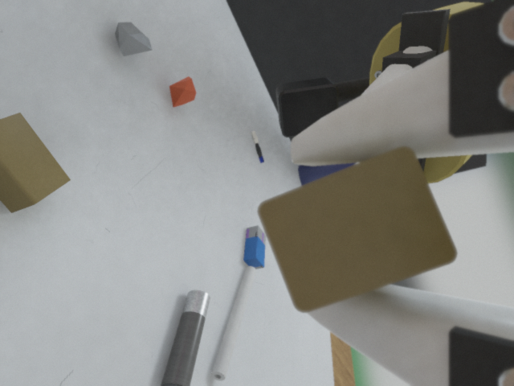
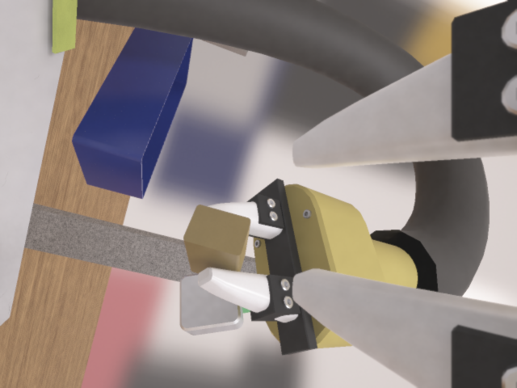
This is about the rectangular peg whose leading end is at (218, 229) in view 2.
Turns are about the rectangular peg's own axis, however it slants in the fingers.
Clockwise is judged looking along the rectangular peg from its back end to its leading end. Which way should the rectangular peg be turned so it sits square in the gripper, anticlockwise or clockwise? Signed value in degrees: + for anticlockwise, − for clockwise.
-21.8
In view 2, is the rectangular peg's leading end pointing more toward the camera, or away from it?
Toward
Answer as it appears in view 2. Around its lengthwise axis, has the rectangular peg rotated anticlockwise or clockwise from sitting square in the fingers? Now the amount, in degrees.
21.8° clockwise
